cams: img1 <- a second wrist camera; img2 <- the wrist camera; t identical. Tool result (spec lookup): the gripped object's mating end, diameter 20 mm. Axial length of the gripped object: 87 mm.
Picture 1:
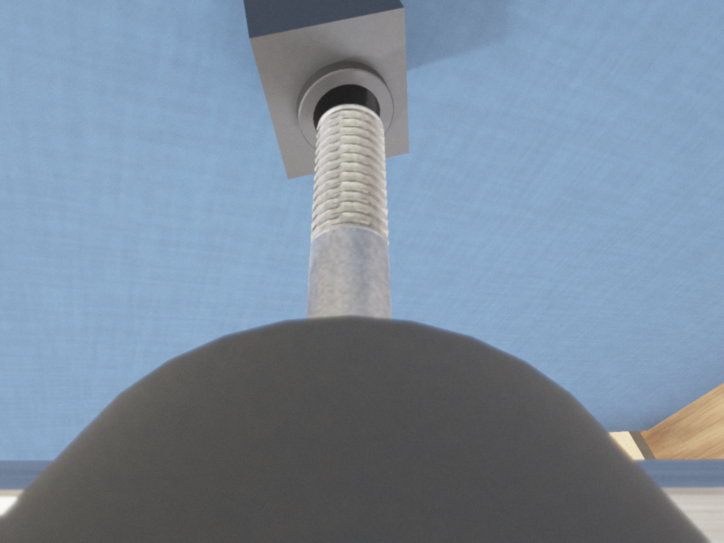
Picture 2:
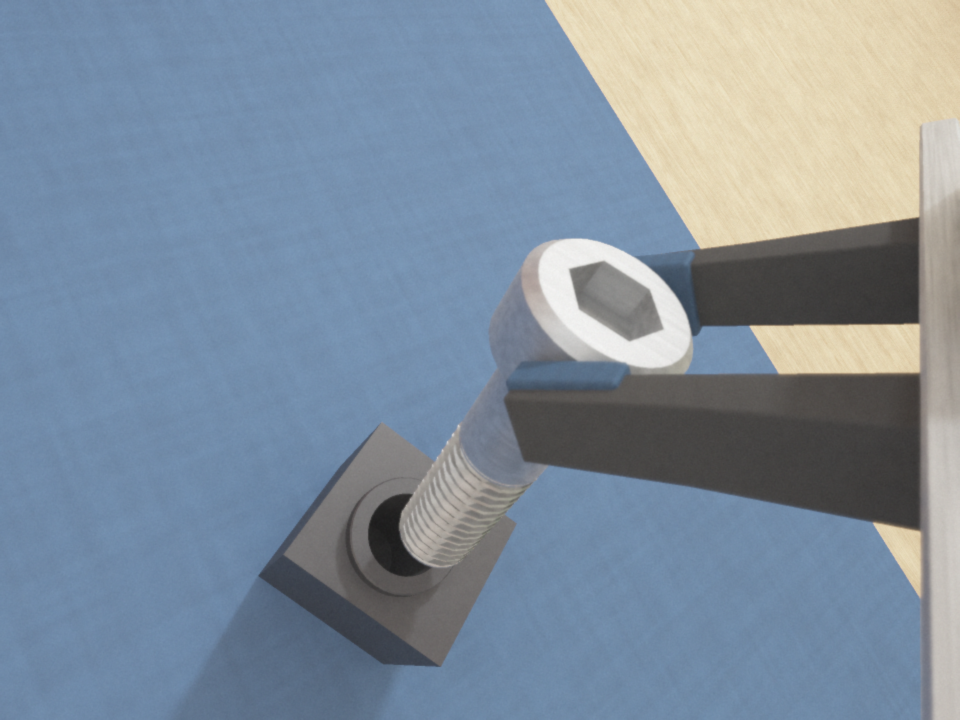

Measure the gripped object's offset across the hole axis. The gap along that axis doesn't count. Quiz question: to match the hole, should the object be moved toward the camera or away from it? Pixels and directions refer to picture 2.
Toward it
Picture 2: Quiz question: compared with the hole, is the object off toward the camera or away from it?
Away from it
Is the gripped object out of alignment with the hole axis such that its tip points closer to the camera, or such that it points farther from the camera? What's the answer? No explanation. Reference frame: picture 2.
Closer
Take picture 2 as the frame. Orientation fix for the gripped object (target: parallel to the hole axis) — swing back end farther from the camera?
No
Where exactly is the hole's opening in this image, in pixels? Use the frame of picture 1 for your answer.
(347, 116)
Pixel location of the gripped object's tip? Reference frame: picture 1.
(350, 129)
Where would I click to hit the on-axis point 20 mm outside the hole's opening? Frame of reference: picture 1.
(360, 153)
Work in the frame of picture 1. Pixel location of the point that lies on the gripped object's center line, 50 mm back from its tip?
(349, 275)
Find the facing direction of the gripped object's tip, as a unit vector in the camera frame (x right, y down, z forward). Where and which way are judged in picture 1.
[-0.01, -0.85, 0.52]
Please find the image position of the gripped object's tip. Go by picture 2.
(435, 531)
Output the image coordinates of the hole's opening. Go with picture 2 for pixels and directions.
(407, 534)
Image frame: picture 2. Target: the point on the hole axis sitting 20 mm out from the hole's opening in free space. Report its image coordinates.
(433, 521)
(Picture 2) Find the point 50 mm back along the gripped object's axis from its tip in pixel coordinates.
(519, 423)
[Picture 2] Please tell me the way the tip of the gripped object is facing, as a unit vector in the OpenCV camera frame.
[-0.38, 0.61, 0.70]
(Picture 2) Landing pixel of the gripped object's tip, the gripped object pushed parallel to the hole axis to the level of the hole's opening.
(419, 538)
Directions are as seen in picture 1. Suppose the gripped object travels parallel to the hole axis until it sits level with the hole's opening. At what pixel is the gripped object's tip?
(342, 107)
